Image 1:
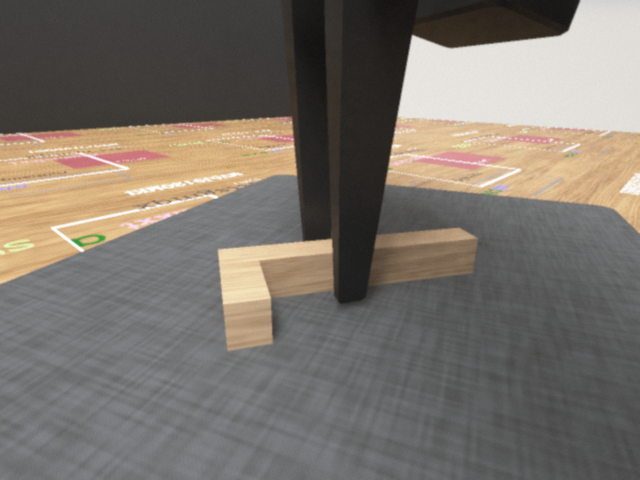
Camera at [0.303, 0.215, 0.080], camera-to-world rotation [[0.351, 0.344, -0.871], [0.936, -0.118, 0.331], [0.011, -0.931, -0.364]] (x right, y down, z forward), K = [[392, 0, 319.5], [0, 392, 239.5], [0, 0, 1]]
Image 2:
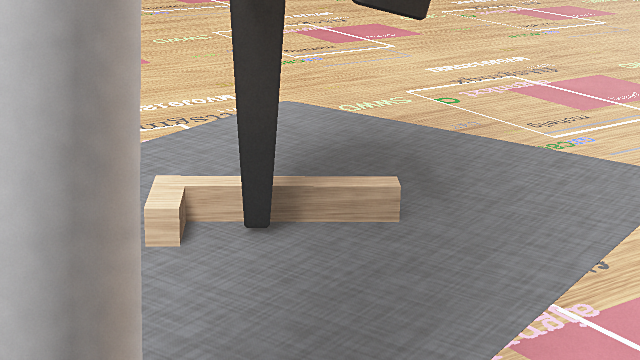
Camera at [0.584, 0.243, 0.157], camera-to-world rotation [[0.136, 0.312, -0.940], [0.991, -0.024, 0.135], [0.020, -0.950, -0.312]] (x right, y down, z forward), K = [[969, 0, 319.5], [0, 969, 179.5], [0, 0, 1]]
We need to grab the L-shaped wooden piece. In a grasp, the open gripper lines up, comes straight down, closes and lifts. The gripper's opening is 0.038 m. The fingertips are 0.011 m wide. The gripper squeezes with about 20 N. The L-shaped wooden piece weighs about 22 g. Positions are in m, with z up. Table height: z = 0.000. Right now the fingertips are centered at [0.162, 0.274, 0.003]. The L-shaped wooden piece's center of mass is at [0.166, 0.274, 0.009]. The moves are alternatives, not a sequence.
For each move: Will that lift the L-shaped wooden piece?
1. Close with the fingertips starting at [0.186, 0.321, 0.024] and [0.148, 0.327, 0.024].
No.
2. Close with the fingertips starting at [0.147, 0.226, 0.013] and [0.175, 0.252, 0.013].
Yes.
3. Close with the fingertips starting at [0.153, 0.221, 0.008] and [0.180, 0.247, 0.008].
Yes.
